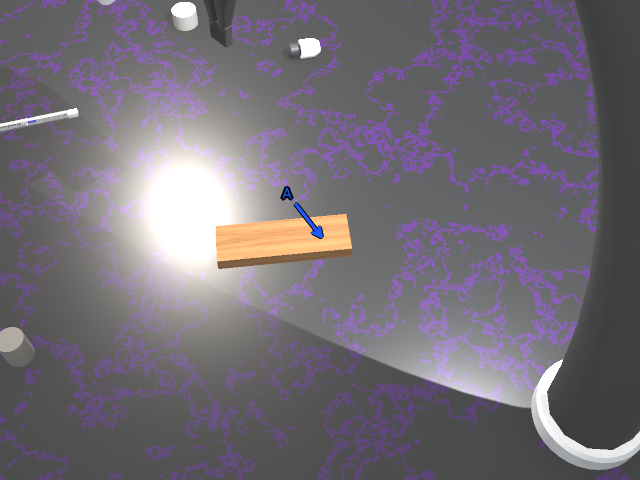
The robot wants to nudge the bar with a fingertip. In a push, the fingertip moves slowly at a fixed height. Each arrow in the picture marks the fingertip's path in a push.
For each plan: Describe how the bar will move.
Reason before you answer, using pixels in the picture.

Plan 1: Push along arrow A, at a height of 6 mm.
Center of mass: (283, 241)
Path: (296, 204) to (321, 236)
Looking along the push, its line passes 33 mm left of the center of mass.
Pushing on the left turns it clockwise.
Answer: It slides, and turns clockwise by about 20° (seen from above).
